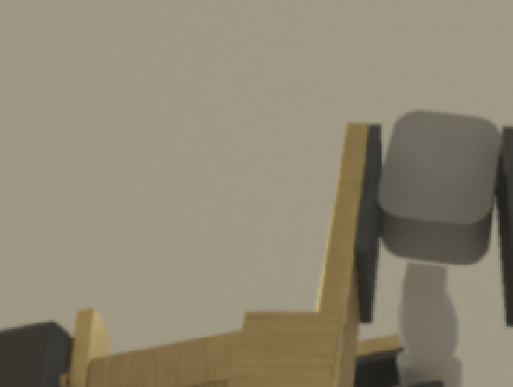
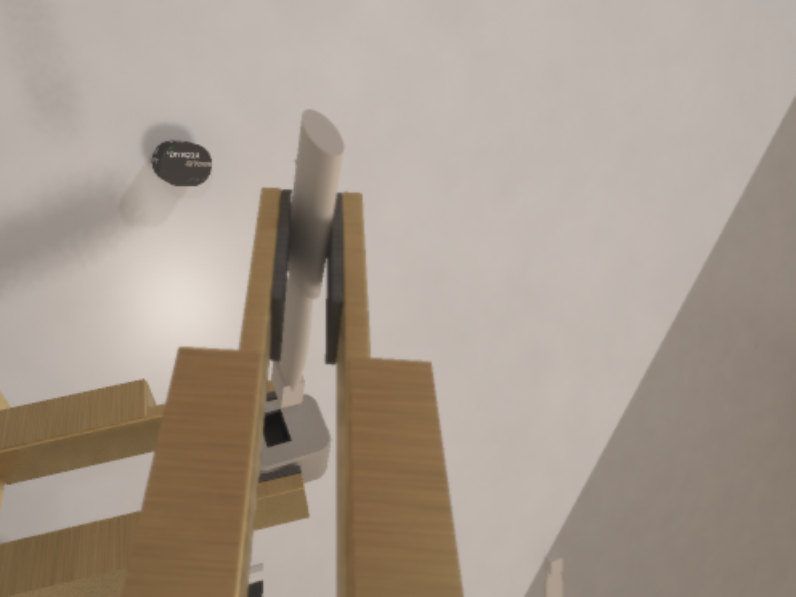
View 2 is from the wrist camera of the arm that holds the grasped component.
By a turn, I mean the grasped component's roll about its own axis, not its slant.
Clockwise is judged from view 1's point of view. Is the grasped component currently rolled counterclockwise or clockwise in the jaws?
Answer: Clockwise
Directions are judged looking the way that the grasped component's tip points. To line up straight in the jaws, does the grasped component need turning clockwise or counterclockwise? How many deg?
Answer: Clockwise, 21 degrees
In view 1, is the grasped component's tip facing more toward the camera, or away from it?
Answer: Toward
